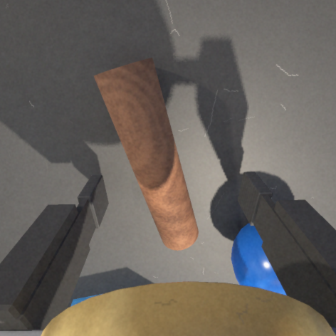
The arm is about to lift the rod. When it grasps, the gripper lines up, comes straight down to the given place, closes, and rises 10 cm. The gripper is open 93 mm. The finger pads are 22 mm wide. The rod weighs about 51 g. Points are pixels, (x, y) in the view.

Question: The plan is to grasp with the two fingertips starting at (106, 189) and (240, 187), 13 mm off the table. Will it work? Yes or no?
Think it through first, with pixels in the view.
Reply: Way in: clear.
The fingers overlap it by 17 mm from their tips.
Width at the pads: 36 mm
Once gripped, the pads press on it head-on.
Weight: about 51 g
Center of mass: (158, 169), 17 mm horizontally from the middle of where it's gripped
The pads can hold that.
Answer: Yes
